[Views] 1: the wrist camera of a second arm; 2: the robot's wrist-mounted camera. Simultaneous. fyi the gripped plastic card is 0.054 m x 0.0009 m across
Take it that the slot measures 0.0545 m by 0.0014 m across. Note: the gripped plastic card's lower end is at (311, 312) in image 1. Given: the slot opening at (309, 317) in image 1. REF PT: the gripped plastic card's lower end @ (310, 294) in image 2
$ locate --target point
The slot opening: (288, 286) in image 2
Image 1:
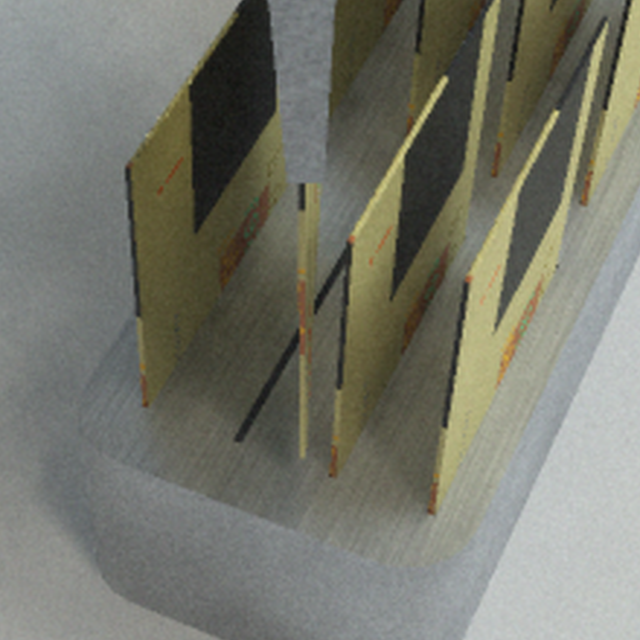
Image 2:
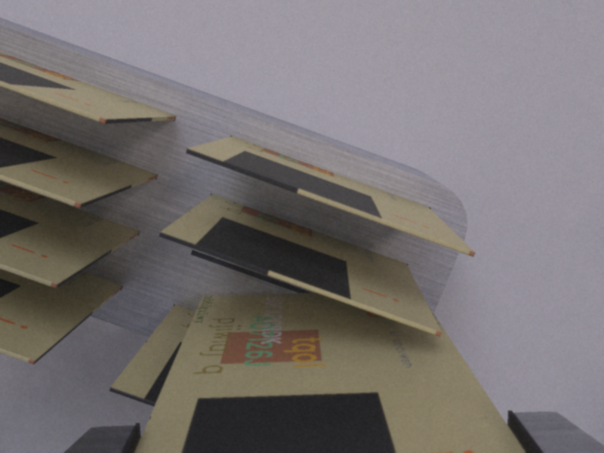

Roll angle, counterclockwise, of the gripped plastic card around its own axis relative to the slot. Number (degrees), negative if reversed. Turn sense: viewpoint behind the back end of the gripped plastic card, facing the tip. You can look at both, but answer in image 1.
21
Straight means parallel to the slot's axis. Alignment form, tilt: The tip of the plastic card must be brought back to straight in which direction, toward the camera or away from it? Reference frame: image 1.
The tip must be brought back 3° toward the camera.
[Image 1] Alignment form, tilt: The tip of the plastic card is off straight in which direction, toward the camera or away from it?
The tip is off straight by 3° away from the camera.
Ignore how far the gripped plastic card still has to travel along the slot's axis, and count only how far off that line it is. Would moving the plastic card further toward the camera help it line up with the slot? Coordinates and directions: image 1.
No
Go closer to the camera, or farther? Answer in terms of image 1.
Farther.
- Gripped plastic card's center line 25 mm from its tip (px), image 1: (311, 205)
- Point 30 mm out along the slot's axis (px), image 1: (315, 185)
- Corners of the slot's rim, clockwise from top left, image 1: (368, 207), (376, 210), (243, 439), (235, 436)
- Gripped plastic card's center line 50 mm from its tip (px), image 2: (319, 381)
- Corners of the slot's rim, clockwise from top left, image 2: (195, 250), (383, 317), (381, 322), (193, 255)
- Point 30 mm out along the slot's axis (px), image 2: (280, 324)
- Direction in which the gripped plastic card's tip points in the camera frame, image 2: [-0.02, -0.20, 0.98]
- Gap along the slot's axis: 8.3 mm
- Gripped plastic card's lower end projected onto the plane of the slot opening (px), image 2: (311, 285)
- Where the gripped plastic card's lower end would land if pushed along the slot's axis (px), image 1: (309, 346)
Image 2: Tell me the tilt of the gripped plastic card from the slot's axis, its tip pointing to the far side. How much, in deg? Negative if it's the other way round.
-1
